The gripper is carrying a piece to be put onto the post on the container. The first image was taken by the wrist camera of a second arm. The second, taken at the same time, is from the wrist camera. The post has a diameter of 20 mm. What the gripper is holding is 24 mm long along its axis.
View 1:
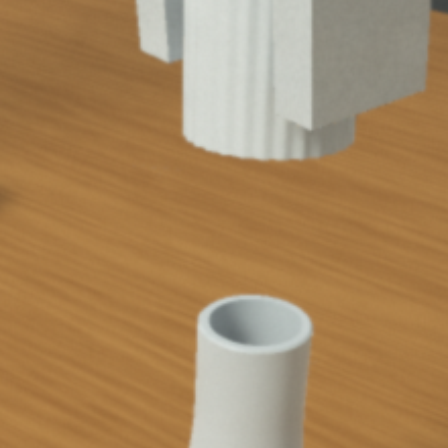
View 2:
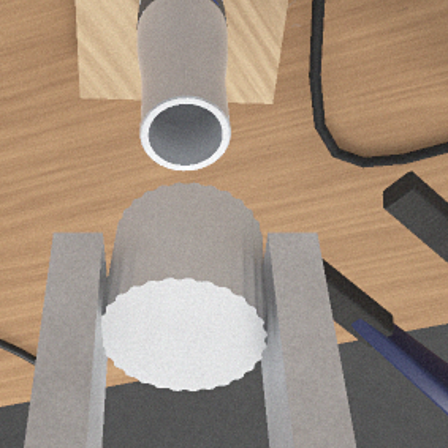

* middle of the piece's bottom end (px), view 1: (268, 134)
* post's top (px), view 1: (255, 321)
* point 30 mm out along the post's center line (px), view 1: (266, 158)
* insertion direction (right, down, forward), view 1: [-0.06, 0.86, 0.51]
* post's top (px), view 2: (185, 135)
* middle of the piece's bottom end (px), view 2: (188, 240)
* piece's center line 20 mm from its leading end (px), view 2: (183, 320)
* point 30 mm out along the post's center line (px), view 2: (188, 226)
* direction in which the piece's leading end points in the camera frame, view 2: [0.07, -0.63, 0.77]
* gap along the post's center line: 34.1 mm
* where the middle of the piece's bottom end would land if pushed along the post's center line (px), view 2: (185, 135)
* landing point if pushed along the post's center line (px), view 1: (255, 321)

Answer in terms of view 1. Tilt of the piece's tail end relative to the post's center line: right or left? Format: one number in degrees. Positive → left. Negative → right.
1

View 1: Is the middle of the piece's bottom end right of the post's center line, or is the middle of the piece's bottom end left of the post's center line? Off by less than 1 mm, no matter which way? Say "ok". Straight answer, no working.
ok

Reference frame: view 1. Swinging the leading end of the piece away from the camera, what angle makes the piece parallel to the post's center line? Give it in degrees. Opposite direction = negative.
4

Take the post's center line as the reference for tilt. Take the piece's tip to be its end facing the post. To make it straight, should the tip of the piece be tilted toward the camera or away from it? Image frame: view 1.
The tip should be tilted 4° away from the camera.

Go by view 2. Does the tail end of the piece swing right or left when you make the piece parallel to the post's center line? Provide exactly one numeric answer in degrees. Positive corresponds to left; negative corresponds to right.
-4

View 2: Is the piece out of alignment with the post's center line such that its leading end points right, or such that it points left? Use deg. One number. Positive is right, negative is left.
4
